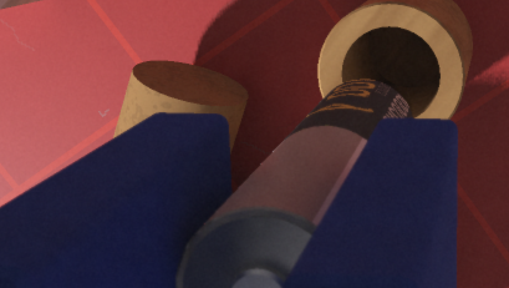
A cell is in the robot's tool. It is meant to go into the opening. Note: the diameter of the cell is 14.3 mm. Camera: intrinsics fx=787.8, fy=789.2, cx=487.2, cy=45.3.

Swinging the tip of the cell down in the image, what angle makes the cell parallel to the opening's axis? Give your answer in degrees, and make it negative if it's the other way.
-1
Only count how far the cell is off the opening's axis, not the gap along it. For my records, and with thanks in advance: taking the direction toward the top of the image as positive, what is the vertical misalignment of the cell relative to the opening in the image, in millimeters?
-2.0 mm
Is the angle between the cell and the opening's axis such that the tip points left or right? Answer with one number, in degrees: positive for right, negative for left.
-1
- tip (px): [365, 127]
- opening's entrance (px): [391, 75]
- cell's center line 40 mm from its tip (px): [293, 241]
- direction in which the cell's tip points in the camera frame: [0.01, -0.16, 0.99]
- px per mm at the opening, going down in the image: 5.6
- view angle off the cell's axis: 18°
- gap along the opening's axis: 25.0 mm
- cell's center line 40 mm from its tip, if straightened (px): [287, 249]
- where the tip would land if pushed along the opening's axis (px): [390, 86]
